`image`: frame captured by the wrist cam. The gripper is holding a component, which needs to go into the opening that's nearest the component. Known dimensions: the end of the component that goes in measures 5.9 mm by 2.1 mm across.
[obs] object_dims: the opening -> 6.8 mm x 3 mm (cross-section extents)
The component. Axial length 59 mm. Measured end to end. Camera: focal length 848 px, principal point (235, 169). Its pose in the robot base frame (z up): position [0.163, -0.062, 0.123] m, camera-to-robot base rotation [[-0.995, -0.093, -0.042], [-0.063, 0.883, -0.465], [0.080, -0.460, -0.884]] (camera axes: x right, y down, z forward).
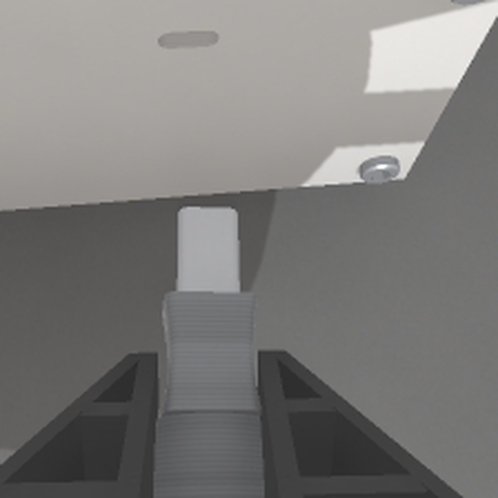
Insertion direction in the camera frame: [-0.13, -0.88, 0.45]
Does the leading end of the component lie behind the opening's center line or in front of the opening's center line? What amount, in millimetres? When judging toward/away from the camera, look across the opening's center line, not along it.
0.0 mm
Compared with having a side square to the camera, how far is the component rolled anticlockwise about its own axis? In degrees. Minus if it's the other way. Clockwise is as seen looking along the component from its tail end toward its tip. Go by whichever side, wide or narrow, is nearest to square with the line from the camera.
-5
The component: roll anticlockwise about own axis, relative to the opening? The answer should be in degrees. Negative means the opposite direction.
-2
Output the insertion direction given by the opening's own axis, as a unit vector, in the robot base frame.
[0.19, -0.98, 0.00]
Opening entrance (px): (188, 39)
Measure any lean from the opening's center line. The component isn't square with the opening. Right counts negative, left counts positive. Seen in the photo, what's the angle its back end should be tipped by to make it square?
-6°
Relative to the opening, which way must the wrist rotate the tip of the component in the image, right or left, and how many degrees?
Left, 6 degrees
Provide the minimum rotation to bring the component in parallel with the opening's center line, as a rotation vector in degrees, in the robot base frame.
[0, 0, 6]
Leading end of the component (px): (207, 211)
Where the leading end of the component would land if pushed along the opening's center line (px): (186, 40)
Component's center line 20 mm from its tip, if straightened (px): (232, 417)
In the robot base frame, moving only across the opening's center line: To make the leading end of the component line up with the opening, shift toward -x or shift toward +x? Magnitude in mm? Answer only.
-x, 0.2 mm
